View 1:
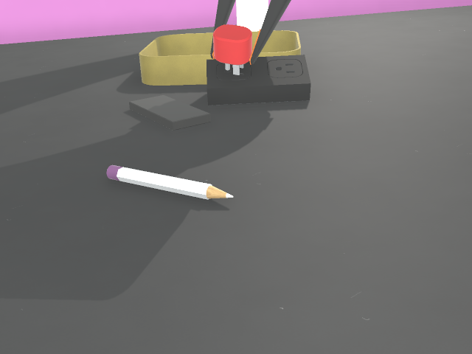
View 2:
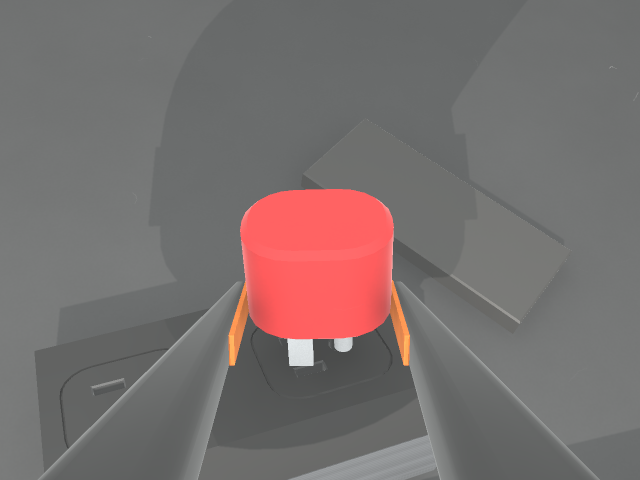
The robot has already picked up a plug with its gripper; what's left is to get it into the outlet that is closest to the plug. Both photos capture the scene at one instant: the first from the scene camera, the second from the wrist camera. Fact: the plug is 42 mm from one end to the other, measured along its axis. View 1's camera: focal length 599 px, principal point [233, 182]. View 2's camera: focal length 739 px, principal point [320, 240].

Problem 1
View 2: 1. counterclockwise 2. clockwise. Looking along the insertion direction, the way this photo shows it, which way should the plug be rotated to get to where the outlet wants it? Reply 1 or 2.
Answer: 1
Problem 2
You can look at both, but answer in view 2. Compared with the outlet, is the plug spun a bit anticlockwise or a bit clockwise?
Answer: clockwise
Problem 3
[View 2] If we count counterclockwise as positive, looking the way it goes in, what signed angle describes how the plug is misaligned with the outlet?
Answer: -21°
